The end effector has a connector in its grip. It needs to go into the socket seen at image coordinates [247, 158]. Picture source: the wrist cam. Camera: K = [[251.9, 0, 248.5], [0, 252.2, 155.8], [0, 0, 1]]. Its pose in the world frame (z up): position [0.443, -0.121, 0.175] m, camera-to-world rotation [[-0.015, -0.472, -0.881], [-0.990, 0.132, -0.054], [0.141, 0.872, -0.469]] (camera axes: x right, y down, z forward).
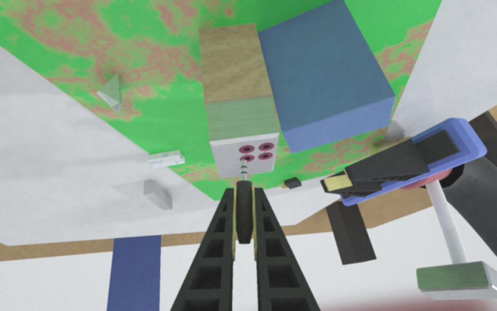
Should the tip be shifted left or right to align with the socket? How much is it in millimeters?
Right, 2.1 mm

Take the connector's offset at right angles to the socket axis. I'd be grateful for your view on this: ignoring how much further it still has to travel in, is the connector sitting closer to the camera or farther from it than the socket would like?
closer

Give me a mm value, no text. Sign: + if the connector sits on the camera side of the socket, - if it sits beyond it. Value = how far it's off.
11.4

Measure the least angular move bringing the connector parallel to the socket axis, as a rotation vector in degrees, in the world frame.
[7, 3, 0]

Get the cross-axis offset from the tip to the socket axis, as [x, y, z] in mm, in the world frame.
[-11.3, -2.6, 0.0]

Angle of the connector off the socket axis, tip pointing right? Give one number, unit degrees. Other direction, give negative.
7.4

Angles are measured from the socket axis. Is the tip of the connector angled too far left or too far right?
Too far right

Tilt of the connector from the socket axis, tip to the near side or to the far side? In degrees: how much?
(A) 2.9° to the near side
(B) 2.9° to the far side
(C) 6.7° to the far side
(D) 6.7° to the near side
A

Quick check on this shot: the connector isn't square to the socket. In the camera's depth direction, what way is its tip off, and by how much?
Toward the camera, 2.9°
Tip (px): [243, 160]
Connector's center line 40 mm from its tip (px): [244, 230]
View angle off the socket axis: 62.5°
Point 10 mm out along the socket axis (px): [249, 172]
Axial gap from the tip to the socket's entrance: 6.9 mm
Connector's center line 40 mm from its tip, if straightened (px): [254, 228]
